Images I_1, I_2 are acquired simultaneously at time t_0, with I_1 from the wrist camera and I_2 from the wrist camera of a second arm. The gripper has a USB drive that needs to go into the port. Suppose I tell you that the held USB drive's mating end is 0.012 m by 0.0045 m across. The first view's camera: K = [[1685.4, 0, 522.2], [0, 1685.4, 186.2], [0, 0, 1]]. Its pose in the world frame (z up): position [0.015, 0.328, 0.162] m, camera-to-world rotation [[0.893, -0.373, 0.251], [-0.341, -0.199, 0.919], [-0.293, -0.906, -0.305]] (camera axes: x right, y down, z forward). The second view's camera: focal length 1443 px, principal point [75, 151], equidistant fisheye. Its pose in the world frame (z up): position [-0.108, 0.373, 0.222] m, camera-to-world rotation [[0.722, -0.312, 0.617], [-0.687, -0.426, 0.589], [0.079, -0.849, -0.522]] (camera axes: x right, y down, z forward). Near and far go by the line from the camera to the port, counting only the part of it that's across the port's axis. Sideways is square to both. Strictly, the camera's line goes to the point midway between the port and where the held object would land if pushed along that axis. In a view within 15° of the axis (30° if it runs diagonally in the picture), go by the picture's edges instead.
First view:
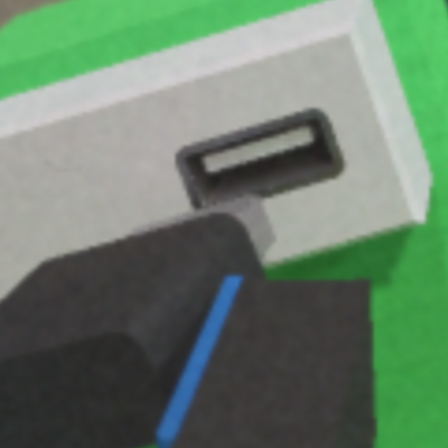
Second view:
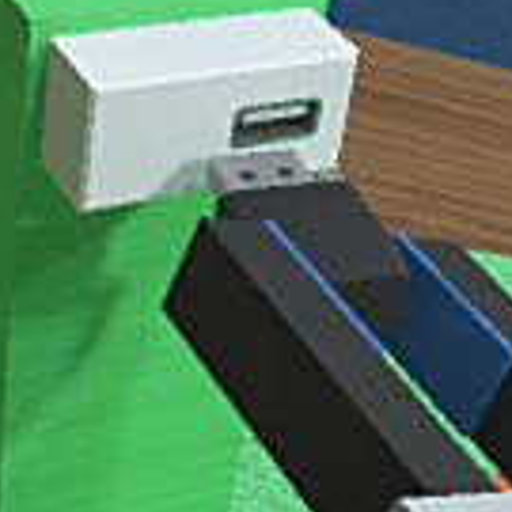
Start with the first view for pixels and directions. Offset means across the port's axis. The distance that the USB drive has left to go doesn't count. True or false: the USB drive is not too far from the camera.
False

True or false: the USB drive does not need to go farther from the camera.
True

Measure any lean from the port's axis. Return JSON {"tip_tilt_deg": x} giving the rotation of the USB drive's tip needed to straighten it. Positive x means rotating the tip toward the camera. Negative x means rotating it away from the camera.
{"tip_tilt_deg": -6}

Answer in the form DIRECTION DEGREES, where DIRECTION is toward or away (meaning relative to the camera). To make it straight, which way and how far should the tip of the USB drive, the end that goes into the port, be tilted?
away 6

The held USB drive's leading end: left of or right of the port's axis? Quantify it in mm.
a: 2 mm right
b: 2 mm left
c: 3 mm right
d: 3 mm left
b

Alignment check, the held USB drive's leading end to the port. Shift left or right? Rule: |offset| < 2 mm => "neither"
neither

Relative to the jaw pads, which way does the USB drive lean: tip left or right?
right

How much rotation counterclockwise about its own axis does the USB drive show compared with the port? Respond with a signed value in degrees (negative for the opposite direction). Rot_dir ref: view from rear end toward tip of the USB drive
+2

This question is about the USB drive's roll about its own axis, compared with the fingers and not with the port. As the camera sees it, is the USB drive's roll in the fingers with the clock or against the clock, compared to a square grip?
against the clock

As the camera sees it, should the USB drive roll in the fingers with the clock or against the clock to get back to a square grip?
with the clock
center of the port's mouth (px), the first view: [259, 162]
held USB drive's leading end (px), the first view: [205, 233]
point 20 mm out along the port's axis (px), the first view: [221, 243]
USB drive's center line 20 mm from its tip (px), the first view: [118, 333]
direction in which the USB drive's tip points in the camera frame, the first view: [0.15, -0.35, 0.93]
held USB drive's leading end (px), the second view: [249, 165]
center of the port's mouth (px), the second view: [276, 122]
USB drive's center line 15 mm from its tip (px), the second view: [290, 228]
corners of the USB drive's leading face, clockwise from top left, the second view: [208, 155], [293, 147], [289, 176], [205, 184]
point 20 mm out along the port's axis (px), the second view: [354, 201]
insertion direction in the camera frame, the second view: [-0.39, -0.51, 0.77]
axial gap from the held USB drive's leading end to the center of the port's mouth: 4 mm
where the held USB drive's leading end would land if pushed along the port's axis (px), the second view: [236, 151]
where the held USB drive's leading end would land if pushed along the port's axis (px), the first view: [212, 218]
